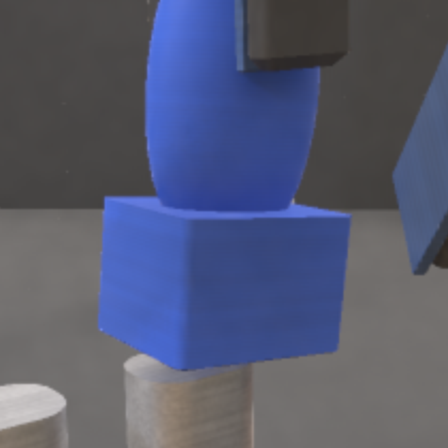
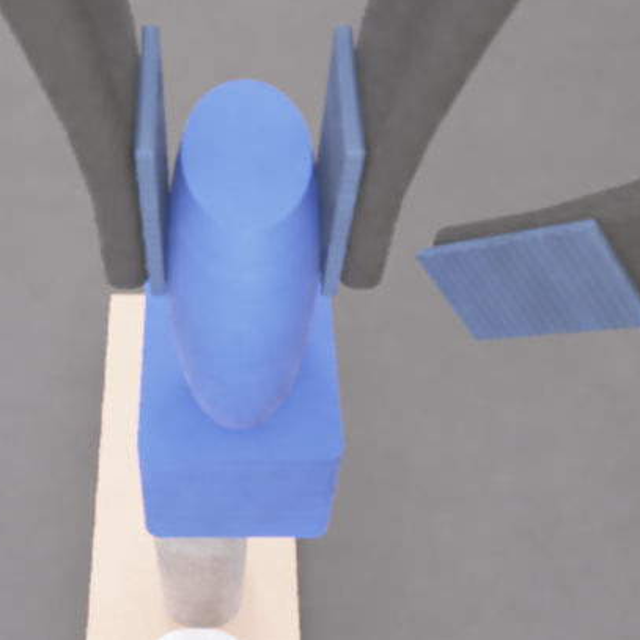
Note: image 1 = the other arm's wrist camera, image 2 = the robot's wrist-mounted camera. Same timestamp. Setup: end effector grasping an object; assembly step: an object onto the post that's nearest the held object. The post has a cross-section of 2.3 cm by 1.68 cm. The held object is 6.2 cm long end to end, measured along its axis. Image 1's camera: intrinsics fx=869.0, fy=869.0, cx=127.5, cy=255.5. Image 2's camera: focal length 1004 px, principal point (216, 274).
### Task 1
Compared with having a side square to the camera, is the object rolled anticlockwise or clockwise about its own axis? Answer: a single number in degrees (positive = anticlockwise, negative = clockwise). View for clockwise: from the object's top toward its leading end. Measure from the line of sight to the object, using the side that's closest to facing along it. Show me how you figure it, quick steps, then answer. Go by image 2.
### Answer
Across its leading end, its midline runs from (148, 439) to (320, 440)
Square to the camera, that would run from (149, 436) to (320, 443)
So it's rolled about 3° anticlockwise
Final answer: 3
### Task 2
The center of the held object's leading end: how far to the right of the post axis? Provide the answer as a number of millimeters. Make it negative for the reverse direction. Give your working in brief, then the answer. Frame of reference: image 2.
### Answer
Leading end at (234, 440), post at (199, 464)
Gap along the axis ≈ 5.2 mm
Pushed straight on, it lands at (234, 453)
Its miss has a component of 34.6 px to the right
Scale that way ≈ 6.15 px/mm
Offset = 34.6 / 6.15 = 5.6 mm
Final answer: 5.6
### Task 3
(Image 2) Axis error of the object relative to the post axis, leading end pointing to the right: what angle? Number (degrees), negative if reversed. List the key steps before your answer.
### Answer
Leading end at (234, 440)
50 mm back along its center line: (243, 225)
If it were straight, that would be at (242, 260)
The difference has a component of 1.9 px to the right
At about 8.39 px/mm, that's 1.9 / 8.39 = 0.2 mm
Its top leans asin(0.2 / 50) = 0° that way
Final answer: 0
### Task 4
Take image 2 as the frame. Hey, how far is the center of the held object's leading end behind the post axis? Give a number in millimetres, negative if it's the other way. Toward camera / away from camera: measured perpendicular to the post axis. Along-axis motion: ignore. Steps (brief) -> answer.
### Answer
Image 2: leading end at (234, 440), post at (199, 464)
Image 1: leading end at (215, 339), post at (188, 361)
Let g be the gap along the axis, d the offset away from image 2's camera, and s the offset to the right in image 2
s ≈ 5.6 mm
In image 2 it looks 3.7 mm out along the axis: 0.39 g + 0.92 d - 0.04 s = 3.7
In image 1 it looks 3.7 mm out along the axis: 0.94 g + 0.18 d - 0.28 s = 3.7
Solving: g = 5.2 mm, d = 2.1 mm
Final answer: 2.1
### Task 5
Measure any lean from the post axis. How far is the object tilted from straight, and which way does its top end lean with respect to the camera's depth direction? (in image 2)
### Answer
6 degrees, top end away from the camera
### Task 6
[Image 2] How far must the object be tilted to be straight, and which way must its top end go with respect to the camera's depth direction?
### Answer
6 degrees, top end toward the camera
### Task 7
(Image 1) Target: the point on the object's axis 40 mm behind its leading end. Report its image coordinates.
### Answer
(233, 106)
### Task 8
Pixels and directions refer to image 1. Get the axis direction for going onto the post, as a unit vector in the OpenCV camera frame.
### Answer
[0.04, 0.97, 0.22]
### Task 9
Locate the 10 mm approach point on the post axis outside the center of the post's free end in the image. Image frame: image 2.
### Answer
(198, 438)
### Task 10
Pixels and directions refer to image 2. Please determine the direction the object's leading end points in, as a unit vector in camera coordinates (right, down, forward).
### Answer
[-0.01, 0.64, 0.77]
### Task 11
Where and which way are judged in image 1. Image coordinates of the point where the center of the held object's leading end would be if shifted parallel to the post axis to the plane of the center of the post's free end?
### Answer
(216, 367)
